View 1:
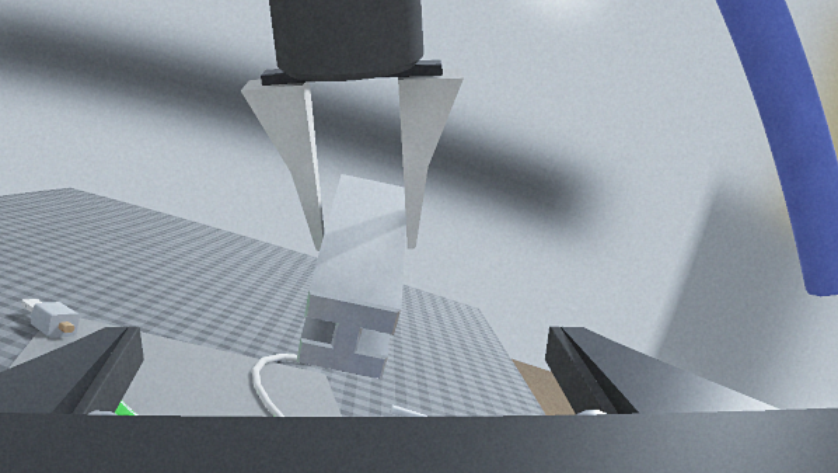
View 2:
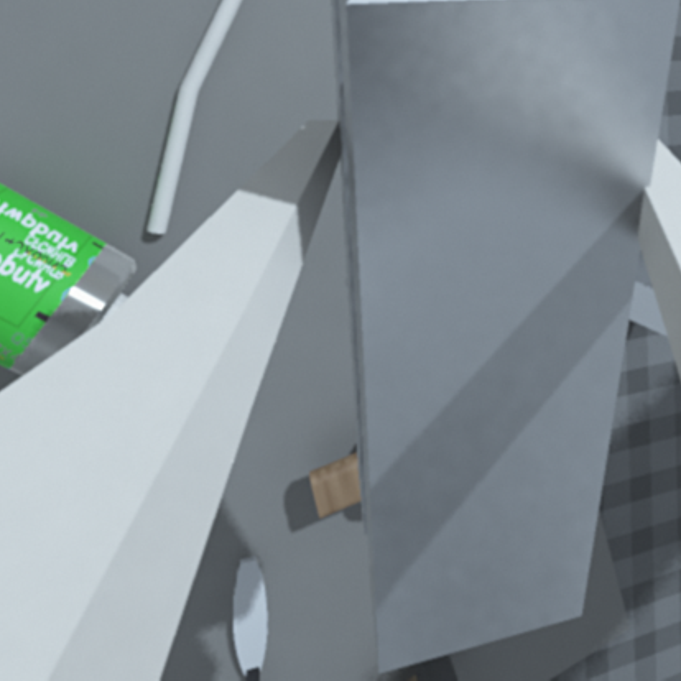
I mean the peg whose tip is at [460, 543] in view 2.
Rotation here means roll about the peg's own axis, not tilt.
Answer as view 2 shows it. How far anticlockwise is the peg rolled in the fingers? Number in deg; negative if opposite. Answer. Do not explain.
15
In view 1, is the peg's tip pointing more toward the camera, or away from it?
toward
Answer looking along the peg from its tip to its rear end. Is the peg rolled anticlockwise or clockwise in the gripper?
clockwise
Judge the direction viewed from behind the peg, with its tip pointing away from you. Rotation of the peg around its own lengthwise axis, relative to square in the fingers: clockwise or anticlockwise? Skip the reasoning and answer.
anticlockwise
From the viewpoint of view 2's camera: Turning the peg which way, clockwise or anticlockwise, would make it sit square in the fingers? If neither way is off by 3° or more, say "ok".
clockwise
